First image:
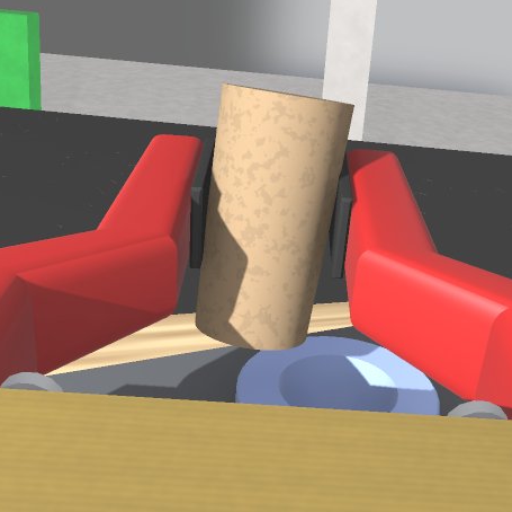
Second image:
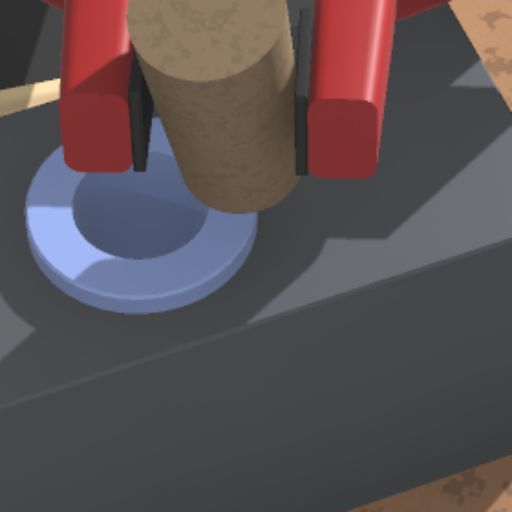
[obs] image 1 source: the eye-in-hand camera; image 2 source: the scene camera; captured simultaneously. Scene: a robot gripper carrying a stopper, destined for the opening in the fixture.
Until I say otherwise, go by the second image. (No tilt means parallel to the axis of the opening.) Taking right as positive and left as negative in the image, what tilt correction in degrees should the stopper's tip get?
-6°
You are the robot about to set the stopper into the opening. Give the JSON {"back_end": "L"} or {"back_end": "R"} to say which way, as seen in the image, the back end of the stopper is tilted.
{"back_end": "L"}
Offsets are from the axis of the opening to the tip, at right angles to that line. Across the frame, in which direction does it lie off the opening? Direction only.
right
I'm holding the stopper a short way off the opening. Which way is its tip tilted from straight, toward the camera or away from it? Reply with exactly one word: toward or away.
away
